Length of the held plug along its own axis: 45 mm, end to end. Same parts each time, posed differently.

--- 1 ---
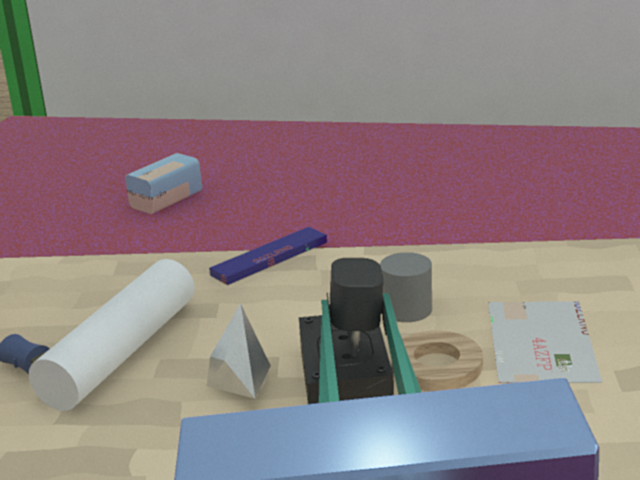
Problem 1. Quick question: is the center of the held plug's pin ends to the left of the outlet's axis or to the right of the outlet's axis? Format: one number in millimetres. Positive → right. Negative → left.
4
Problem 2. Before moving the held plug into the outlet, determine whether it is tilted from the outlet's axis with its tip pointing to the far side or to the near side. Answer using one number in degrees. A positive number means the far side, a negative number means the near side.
0
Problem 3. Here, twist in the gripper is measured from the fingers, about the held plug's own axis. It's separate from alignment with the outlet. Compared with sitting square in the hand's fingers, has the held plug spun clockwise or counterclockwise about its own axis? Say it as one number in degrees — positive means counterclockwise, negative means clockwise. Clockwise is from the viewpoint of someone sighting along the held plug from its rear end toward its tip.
0
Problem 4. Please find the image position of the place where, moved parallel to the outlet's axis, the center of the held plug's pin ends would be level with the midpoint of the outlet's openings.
[352, 346]
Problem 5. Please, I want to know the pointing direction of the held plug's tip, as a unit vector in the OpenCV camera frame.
[-0.04, 0.90, 0.43]

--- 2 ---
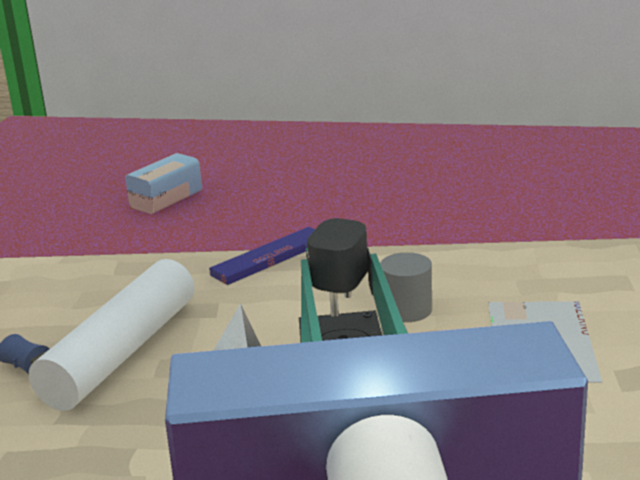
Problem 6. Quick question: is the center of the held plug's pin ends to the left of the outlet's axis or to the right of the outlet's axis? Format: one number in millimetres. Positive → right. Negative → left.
-1
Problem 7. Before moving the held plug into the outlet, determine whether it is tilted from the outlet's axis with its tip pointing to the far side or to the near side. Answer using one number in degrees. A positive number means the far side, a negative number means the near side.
3
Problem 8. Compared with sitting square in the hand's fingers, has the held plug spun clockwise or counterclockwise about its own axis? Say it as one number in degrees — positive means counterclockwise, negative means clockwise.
-28
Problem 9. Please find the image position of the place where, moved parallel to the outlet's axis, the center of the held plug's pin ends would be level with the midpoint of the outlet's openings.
[343, 333]
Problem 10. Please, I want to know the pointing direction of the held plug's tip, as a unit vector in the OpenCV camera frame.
[0.06, 0.87, 0.48]

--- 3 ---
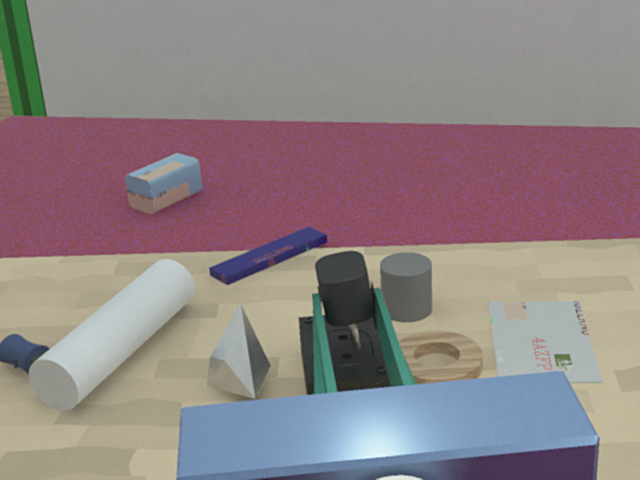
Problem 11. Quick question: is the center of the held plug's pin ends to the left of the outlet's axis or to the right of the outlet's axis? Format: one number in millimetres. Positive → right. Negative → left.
5
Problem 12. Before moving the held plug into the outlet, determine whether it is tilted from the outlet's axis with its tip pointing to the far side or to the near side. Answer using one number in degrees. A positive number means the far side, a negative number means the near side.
0
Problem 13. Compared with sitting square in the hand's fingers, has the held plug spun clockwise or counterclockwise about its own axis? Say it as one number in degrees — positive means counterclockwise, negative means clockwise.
0
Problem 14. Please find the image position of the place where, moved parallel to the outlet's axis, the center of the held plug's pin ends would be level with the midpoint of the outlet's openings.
[355, 342]
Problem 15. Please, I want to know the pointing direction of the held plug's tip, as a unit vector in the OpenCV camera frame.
[0.18, 0.88, 0.43]

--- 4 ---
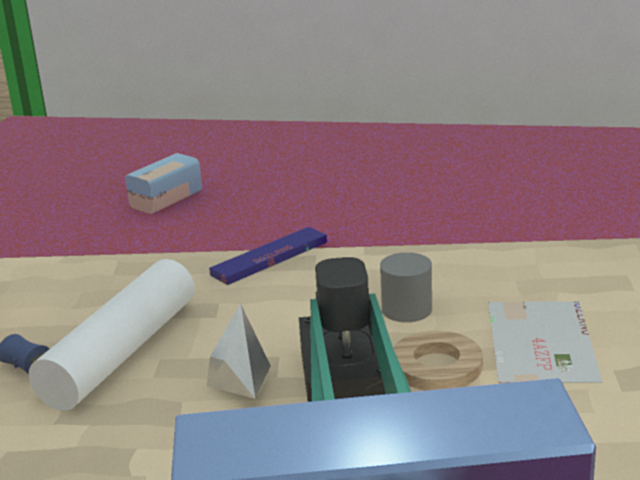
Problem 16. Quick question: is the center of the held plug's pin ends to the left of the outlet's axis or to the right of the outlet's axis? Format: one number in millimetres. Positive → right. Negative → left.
0
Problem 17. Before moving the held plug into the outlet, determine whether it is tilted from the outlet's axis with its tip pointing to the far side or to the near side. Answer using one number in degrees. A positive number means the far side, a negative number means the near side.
0
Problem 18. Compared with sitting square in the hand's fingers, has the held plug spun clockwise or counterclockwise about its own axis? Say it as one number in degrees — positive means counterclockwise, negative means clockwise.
0
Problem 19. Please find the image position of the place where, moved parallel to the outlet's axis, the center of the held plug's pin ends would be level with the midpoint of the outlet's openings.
[345, 346]
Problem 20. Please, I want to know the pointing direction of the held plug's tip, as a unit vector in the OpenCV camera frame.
[0.06, 0.90, 0.44]

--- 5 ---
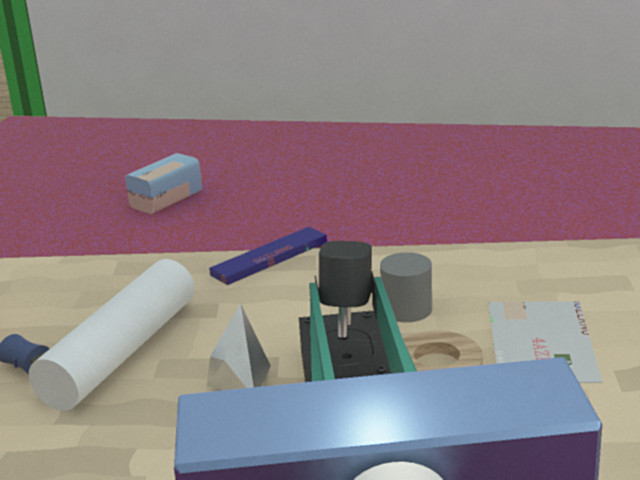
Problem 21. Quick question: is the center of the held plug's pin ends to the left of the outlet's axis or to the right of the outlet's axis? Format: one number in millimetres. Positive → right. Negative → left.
0
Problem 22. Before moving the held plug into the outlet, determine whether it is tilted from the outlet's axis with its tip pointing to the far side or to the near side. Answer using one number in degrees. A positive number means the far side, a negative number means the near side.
-11
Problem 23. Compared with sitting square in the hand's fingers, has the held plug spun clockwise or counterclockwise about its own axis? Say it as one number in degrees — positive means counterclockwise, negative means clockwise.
-13
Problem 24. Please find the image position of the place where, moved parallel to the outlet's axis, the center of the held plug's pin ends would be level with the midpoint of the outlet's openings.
[345, 348]
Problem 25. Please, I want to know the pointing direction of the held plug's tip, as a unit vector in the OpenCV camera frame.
[0.00, 0.97, 0.25]

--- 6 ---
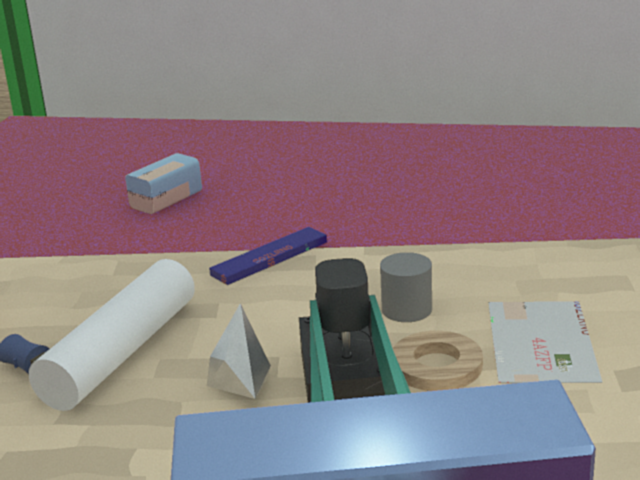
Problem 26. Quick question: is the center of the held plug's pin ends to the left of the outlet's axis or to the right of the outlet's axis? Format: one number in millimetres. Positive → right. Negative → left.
0
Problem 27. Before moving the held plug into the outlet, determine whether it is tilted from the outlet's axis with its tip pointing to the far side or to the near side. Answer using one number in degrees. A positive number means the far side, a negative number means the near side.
0
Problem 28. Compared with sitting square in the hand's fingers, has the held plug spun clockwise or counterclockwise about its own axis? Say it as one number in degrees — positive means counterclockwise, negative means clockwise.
0
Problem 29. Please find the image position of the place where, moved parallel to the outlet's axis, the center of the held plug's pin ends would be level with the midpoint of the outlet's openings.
[344, 346]
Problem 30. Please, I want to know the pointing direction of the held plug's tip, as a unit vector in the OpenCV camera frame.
[0.05, 0.90, 0.43]

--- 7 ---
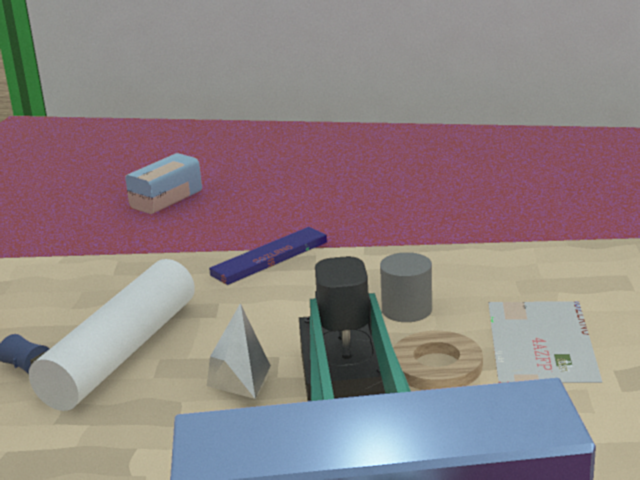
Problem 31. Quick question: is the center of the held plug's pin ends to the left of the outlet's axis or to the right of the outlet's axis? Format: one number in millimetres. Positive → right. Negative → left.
0
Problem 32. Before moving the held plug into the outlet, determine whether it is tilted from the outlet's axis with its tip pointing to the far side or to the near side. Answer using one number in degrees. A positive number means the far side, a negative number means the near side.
0
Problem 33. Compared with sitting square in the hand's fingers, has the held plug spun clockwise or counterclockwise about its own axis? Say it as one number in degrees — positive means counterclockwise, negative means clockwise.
0
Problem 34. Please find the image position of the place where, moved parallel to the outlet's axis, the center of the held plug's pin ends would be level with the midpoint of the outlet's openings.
[345, 346]
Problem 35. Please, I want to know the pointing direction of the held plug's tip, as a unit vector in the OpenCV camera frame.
[0.05, 0.90, 0.43]

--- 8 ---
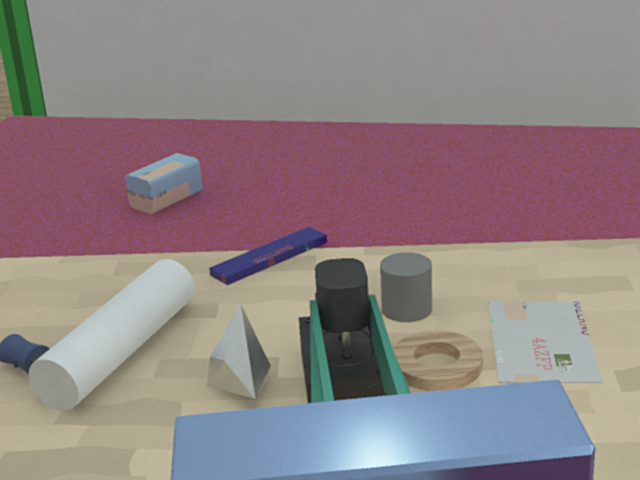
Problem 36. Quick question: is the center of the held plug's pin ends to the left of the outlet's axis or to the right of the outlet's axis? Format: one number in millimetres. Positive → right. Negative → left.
0
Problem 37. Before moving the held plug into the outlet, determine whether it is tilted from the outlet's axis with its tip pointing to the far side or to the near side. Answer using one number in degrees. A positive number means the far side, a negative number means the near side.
0
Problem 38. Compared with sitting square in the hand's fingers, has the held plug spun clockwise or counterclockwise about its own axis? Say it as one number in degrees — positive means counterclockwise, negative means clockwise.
0
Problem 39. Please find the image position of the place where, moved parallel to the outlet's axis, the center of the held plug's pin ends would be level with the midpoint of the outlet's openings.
[344, 346]
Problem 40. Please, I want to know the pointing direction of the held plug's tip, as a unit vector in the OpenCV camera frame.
[0.05, 0.90, 0.43]
